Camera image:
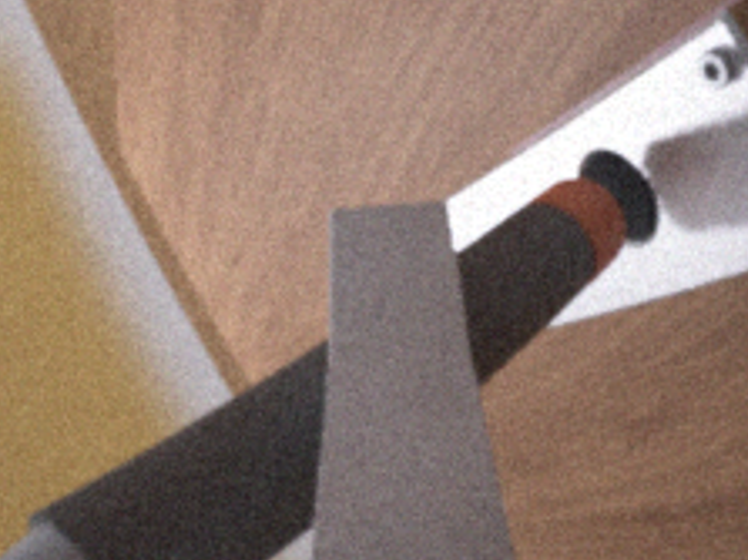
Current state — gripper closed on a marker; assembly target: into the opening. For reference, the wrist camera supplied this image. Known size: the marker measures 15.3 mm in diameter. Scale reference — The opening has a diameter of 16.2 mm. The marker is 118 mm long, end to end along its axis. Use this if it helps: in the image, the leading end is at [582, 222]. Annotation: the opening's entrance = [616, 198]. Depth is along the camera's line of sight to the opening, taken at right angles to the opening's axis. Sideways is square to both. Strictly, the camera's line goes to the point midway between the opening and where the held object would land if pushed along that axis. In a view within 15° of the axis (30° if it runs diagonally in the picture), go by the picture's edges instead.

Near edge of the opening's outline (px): [643, 179]
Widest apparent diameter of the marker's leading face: 87 px
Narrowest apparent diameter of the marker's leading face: 72 px
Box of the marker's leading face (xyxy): [544, 181, 622, 262]
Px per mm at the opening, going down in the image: 6.3
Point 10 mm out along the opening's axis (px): [572, 228]
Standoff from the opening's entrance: 8 mm
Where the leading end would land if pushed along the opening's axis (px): [617, 198]
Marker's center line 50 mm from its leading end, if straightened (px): [301, 394]

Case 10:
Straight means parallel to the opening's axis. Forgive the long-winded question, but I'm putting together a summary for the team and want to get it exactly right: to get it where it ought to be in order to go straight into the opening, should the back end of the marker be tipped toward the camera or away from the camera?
Away

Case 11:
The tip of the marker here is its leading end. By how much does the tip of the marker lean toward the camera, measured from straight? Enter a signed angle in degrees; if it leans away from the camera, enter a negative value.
-20°
